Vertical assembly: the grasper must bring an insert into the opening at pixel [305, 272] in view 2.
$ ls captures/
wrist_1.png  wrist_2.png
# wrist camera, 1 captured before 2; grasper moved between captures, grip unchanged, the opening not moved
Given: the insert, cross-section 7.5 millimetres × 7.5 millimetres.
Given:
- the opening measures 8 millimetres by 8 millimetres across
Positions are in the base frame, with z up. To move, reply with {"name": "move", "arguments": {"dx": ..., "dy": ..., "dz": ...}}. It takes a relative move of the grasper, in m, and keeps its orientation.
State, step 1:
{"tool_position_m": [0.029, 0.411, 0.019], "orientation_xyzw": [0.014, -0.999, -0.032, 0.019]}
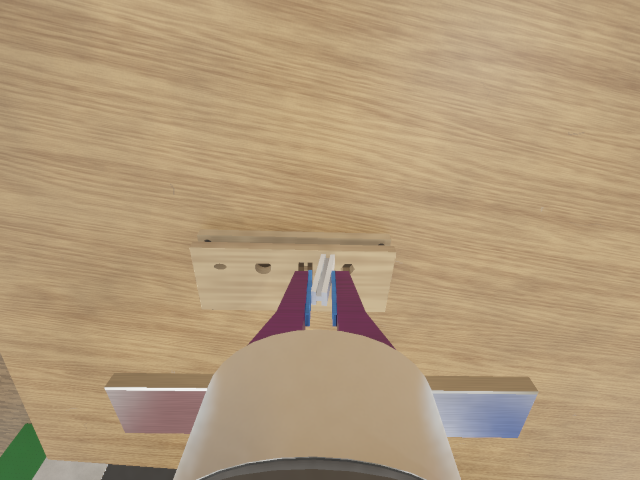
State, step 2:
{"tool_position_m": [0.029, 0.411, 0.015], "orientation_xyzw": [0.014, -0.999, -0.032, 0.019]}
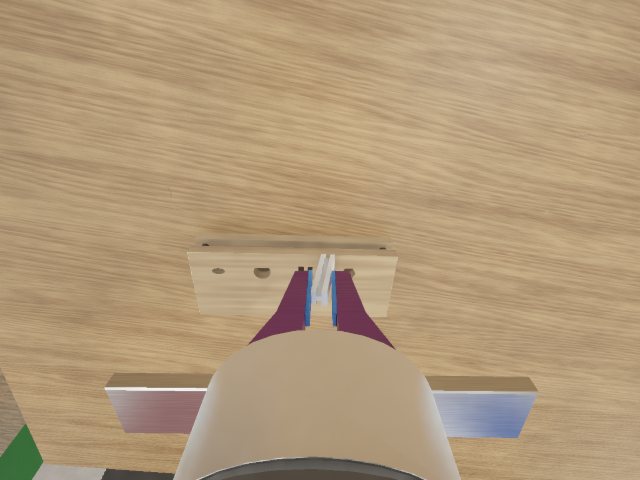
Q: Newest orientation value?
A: [0.014, -0.999, -0.032, 0.019]
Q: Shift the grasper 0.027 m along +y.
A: {"name": "move", "arguments": {"dx": 0.000, "dy": 0.027, "dz": 0.000}}
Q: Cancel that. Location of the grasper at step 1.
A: [0.029, 0.411, 0.019]
